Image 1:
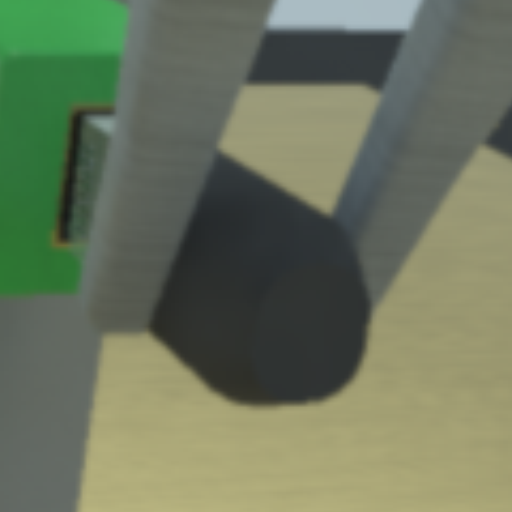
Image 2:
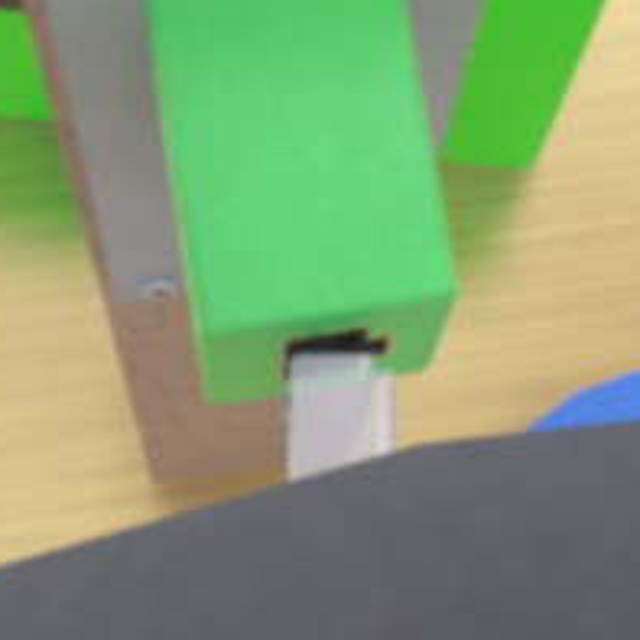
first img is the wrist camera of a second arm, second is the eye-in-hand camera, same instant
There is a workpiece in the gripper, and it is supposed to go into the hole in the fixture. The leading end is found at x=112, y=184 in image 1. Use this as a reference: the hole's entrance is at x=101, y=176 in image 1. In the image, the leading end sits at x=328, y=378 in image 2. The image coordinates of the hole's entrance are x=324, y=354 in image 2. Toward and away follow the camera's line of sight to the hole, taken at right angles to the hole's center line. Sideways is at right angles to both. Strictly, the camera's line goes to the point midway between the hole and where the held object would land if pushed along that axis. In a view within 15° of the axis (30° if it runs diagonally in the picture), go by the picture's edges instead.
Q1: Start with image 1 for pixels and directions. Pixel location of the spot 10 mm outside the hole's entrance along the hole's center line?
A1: x=155, y=214
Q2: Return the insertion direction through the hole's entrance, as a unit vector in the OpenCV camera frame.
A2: [-0.36, -0.36, 0.86]
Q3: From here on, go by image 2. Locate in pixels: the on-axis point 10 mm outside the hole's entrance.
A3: x=343, y=467
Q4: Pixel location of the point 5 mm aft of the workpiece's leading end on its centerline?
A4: x=329, y=434
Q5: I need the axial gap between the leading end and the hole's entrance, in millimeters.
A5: 2.1 mm
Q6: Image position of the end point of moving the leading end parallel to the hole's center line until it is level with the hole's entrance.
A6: x=324, y=355
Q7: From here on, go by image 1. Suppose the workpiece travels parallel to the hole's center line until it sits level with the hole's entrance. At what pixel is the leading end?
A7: x=100, y=177
